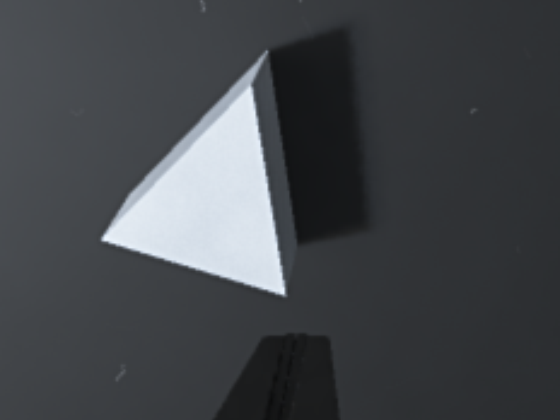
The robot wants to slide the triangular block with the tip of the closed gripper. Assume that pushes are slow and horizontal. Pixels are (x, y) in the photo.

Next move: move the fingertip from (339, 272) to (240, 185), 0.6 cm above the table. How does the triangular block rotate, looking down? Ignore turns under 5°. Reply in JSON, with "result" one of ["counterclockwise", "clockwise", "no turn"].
{"result": "clockwise"}
